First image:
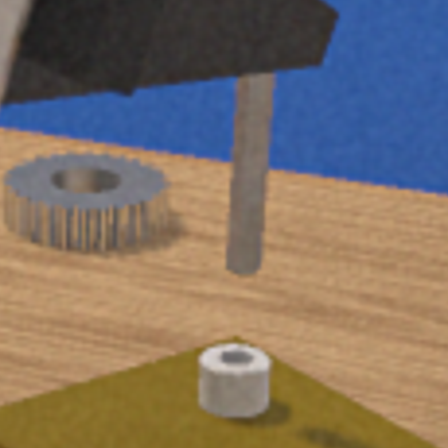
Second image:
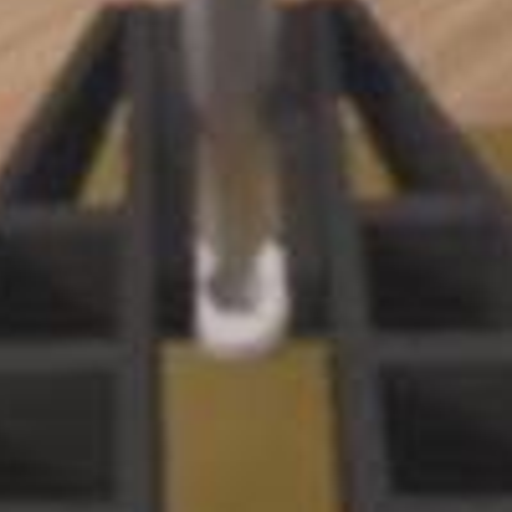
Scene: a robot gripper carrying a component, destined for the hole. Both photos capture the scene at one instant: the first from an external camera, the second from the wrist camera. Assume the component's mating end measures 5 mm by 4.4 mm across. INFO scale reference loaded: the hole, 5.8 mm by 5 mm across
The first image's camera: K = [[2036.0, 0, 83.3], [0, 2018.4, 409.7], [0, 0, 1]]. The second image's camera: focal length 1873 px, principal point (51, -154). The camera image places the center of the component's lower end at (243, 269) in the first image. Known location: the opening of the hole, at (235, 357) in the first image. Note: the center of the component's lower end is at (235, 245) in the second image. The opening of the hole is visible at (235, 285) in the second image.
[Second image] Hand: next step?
It's lined up and straight, so guide it straight in.
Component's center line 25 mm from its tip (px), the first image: (254, 98)
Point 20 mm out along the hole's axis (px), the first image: (243, 227)
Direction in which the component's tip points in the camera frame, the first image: [-0.02, 0.89, 0.46]
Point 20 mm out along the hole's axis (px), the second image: (233, 230)
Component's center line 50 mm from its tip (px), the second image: (231, 34)
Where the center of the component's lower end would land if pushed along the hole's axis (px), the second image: (236, 282)
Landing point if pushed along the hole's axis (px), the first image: (238, 357)
